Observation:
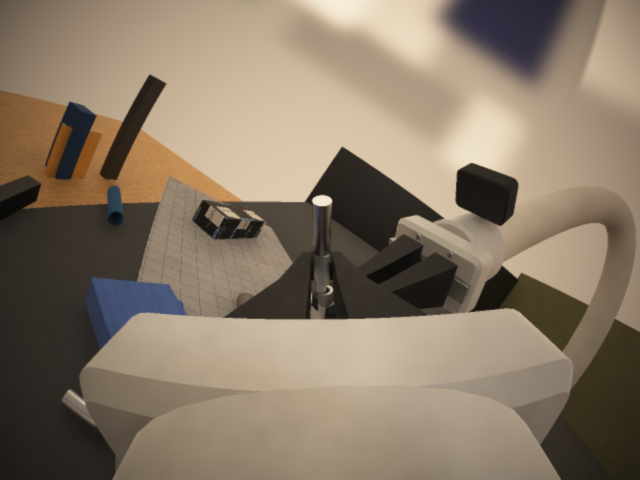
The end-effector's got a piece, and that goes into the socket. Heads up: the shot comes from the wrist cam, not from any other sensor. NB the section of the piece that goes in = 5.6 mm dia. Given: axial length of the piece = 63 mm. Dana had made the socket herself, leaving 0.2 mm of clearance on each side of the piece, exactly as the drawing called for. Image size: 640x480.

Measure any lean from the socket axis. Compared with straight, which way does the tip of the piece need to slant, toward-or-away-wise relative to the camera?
Toward the camera
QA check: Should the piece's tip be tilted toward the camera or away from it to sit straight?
The tip should be tilted 9° toward the camera.
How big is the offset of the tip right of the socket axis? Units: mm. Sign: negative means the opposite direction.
-2.1
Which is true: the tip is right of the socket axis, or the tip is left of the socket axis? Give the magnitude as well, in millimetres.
Left, 2.1 mm
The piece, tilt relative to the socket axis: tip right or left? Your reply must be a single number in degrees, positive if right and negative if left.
-3
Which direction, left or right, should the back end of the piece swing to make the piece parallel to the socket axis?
Left
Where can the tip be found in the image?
(321, 289)
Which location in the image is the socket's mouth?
(325, 290)
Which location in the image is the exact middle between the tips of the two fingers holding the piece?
(321, 259)
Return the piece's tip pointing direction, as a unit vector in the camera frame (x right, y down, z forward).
[0.00, 0.75, 0.66]
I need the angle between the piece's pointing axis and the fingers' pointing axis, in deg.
65 deg
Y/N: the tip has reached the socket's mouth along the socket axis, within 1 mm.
Yes
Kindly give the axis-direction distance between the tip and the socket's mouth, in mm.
0.9 mm
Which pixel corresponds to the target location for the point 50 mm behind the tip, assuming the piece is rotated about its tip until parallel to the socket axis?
(316, 215)
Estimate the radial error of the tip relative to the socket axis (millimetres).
2.1 mm
